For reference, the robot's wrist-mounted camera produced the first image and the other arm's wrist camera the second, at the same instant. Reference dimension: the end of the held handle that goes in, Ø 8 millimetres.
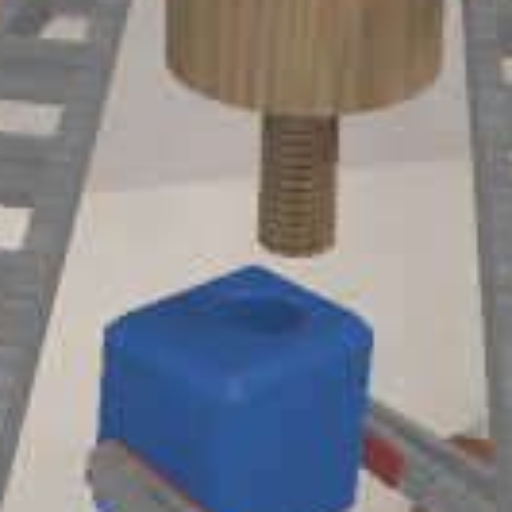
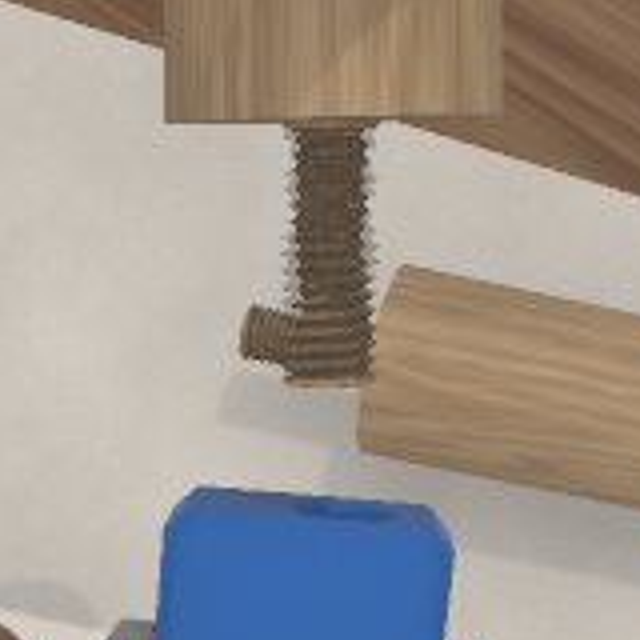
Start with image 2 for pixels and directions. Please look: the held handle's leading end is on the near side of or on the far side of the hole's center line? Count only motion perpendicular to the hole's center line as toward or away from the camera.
Near side
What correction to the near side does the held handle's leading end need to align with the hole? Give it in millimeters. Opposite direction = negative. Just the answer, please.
-5
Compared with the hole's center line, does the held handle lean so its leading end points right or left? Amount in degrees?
5 deg right
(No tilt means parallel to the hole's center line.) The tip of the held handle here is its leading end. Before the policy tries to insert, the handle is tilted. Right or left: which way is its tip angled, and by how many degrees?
Right, 5 degrees
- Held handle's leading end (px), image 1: (295, 240)
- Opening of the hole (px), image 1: (264, 311)
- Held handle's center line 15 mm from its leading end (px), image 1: (300, 106)
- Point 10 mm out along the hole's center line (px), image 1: (272, 225)
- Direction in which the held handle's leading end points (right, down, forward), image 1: [0.00, 0.91, 0.42]
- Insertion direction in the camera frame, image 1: [-0.06, 0.93, 0.36]
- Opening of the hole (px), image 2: (345, 511)
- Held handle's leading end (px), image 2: (329, 383)
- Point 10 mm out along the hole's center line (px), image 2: (357, 393)
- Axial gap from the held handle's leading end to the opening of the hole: 11 mm
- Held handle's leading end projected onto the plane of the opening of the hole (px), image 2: (315, 518)
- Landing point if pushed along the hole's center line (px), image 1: (286, 338)
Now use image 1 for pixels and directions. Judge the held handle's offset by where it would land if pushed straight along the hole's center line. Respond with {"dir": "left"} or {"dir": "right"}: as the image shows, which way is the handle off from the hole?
{"dir": "right"}
